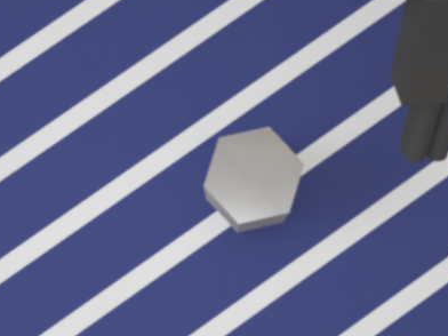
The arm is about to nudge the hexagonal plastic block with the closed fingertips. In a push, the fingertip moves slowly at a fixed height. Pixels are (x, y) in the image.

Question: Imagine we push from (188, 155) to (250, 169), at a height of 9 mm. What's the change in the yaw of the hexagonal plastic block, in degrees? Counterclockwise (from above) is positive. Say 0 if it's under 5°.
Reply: -30

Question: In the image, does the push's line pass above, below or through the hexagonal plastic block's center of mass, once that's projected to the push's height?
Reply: Above it

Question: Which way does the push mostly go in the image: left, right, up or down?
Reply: right
